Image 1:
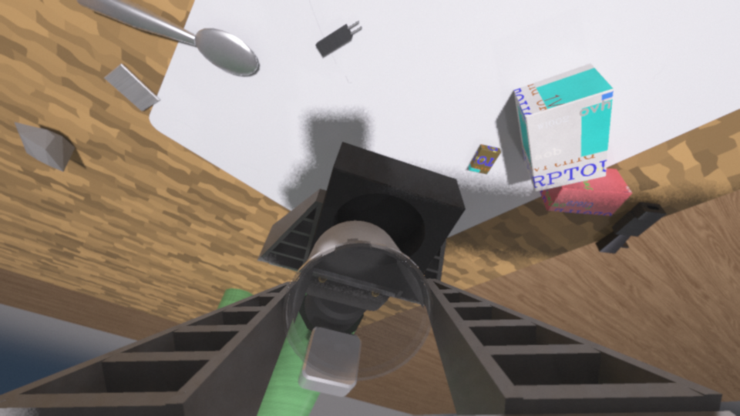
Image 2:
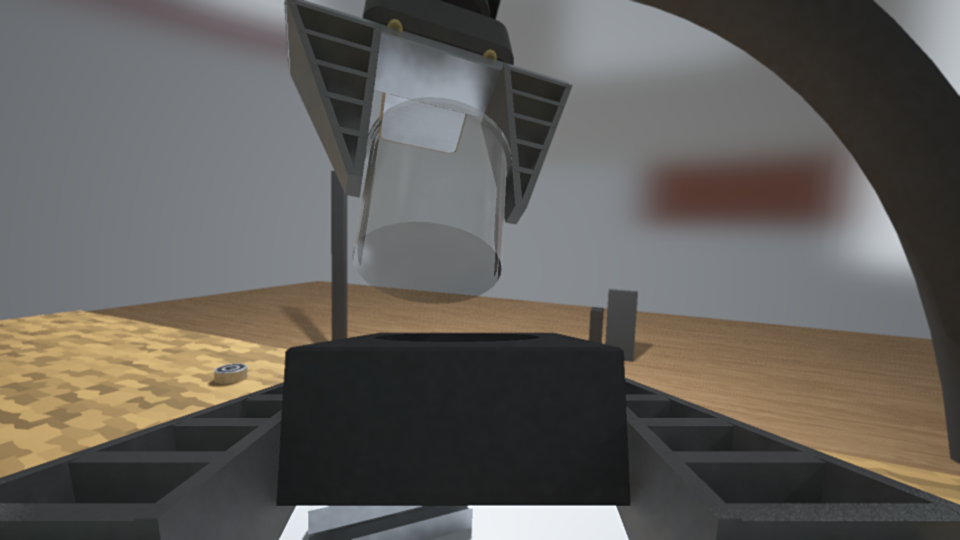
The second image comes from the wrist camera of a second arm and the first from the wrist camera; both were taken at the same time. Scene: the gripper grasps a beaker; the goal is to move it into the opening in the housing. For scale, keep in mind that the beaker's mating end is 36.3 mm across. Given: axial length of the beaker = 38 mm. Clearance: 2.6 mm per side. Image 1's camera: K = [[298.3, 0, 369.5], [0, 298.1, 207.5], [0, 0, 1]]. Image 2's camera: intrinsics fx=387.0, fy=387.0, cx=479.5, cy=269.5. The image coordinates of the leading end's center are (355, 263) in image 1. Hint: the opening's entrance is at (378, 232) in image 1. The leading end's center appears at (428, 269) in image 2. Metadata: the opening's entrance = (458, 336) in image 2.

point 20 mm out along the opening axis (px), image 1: (375, 265)
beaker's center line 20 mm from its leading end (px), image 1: (357, 286)
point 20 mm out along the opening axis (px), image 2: (458, 259)
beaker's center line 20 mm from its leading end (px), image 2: (434, 208)
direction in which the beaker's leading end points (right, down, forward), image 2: [-0.02, 0.84, -0.54]
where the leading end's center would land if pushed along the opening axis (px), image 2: (427, 337)
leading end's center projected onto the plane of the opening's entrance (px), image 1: (359, 236)
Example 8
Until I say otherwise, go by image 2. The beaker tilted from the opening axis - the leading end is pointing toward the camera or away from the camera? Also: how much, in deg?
toward, 26 degrees
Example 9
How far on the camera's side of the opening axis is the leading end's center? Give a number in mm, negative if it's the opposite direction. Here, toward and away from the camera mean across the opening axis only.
4.9
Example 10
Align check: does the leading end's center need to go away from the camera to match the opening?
yes
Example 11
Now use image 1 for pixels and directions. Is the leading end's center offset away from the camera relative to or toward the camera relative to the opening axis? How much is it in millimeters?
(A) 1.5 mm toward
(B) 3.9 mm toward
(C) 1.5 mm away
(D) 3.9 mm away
D
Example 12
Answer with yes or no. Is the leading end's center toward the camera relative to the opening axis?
no
